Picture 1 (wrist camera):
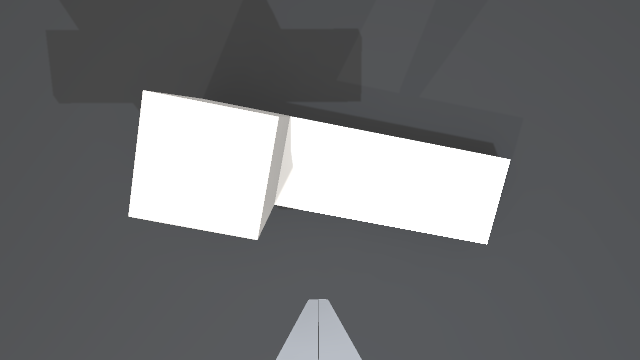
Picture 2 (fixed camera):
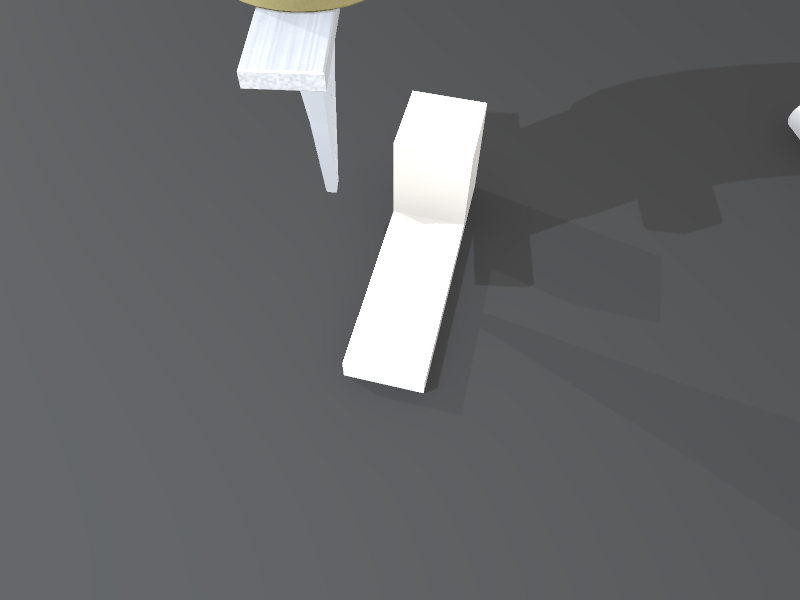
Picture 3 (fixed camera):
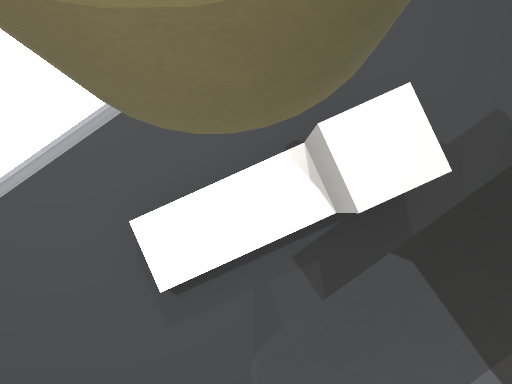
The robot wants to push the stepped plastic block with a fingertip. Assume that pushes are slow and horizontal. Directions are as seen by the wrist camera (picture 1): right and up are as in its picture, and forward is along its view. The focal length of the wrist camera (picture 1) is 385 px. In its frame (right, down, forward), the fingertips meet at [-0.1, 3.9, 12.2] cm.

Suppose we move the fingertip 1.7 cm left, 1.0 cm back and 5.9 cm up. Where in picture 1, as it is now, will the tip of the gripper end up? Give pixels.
[258, 113]

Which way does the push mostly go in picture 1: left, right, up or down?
up

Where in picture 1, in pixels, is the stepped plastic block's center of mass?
[282, 165]

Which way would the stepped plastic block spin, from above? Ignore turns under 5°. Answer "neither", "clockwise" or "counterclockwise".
neither
